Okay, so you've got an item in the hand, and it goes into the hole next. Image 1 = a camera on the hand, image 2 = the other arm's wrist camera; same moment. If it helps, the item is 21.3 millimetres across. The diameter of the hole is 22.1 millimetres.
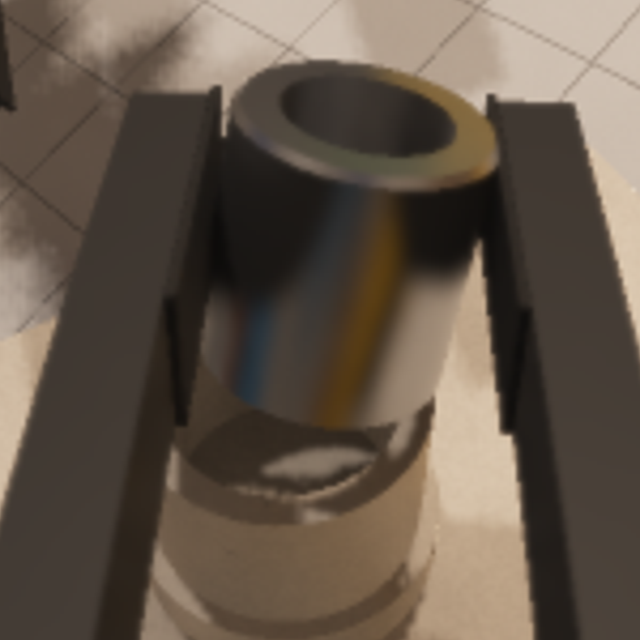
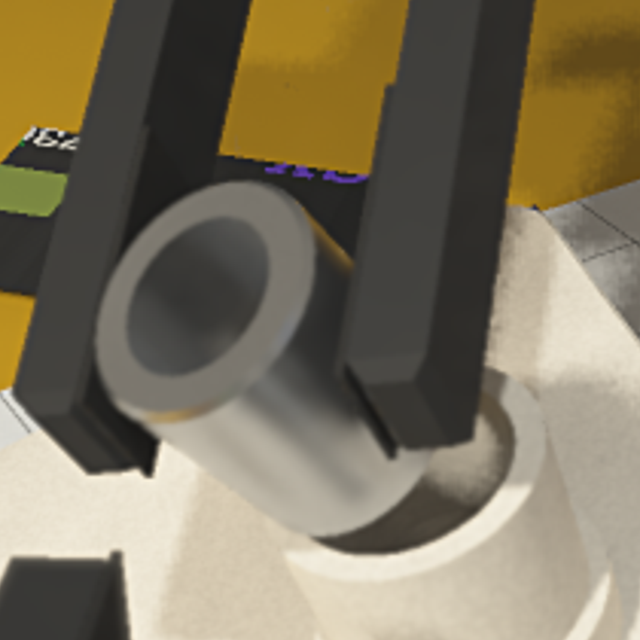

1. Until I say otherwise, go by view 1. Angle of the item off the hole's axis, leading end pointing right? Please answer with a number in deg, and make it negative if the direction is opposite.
-9.6
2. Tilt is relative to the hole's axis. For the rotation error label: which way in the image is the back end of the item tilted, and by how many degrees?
Right, 9.6°
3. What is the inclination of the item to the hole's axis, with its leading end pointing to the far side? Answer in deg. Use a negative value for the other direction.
-16.4
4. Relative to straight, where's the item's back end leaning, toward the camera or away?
It's leaning away from the camera.
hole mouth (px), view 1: (280, 390)
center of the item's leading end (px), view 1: (321, 348)
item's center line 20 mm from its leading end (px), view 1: (362, 142)
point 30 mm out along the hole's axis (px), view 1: (271, 145)
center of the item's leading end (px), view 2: (344, 427)
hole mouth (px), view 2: (401, 465)
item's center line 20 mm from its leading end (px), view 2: (214, 313)
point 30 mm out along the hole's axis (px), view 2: (283, 195)
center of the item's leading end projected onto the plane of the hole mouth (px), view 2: (364, 472)
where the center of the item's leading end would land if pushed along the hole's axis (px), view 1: (321, 387)
